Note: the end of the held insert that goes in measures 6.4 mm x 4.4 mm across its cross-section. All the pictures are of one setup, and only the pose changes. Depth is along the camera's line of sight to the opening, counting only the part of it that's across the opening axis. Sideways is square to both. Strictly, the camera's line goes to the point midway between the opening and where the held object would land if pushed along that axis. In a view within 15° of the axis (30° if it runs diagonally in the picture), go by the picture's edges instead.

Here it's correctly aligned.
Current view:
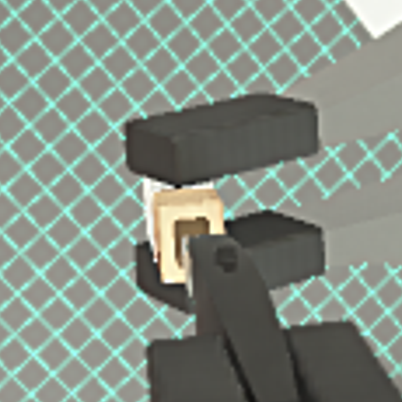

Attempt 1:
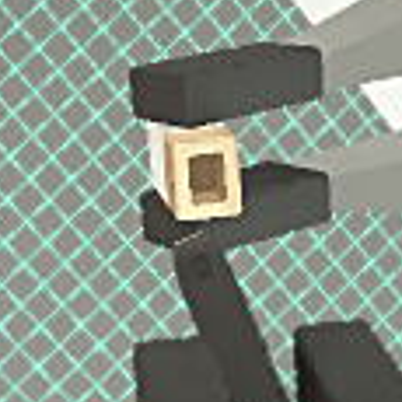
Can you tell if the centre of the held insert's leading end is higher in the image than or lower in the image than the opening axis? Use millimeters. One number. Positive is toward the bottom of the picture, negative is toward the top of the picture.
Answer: 9.3
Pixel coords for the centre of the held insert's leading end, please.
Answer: (197, 256)
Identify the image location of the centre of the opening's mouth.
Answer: (207, 179)
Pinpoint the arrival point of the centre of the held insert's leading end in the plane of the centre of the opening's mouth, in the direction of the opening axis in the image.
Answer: (189, 244)

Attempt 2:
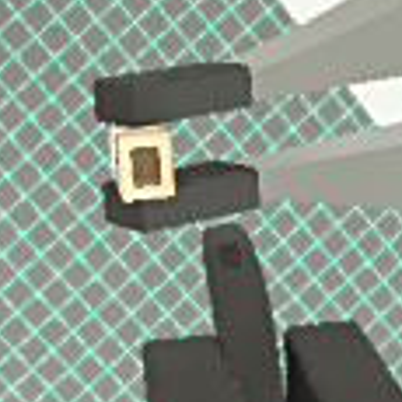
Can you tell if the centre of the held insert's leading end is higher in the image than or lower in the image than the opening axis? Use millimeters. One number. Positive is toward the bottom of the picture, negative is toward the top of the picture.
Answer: 0.6
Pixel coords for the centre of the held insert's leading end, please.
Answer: (222, 243)
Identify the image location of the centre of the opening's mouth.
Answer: (145, 167)
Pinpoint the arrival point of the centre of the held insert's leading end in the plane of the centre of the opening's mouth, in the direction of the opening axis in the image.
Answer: (176, 170)

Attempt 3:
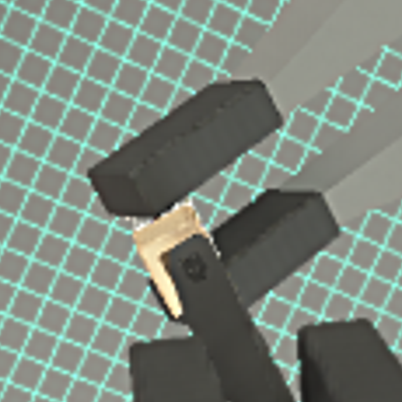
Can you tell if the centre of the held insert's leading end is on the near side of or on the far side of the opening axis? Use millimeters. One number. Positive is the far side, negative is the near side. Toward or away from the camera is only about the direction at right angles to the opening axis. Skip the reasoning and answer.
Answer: -1.3
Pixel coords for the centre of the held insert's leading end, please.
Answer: (197, 256)
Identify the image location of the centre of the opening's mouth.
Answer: (185, 268)
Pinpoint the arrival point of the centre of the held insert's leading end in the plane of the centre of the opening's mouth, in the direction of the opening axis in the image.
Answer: (197, 254)

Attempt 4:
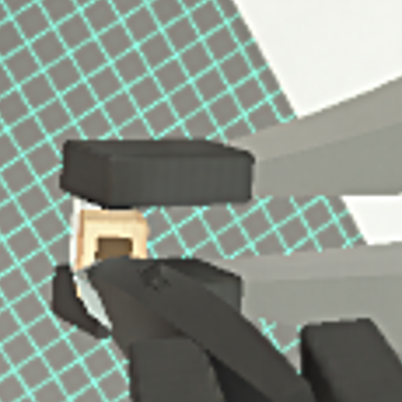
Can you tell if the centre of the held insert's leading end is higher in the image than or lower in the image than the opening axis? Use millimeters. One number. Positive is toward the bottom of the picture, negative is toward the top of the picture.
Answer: 1.3
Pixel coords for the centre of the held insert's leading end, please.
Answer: (93, 285)
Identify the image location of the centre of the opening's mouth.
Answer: (112, 261)
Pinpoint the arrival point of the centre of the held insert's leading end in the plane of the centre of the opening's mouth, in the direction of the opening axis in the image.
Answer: (90, 271)

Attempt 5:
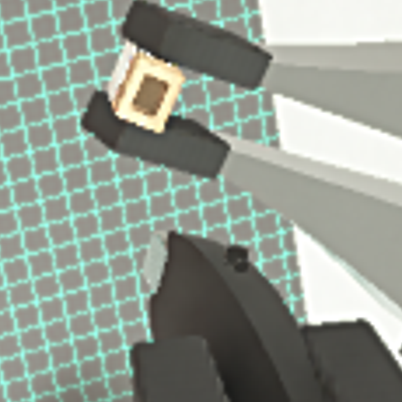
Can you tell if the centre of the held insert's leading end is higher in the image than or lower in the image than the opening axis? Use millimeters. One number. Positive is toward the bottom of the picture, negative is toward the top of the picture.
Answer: 7.8
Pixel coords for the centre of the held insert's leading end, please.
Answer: (161, 253)
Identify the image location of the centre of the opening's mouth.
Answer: (150, 95)
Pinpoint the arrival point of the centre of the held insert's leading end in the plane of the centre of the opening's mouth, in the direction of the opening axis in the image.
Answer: (121, 138)
